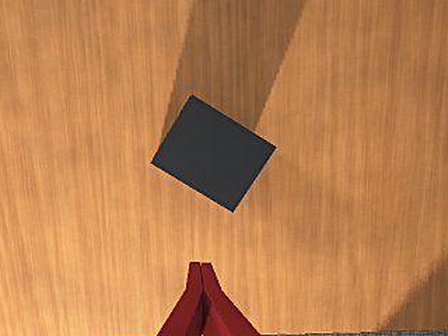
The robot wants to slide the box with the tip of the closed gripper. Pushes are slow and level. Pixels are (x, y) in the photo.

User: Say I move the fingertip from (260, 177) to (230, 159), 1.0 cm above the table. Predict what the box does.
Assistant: It slides along with almost no turn.
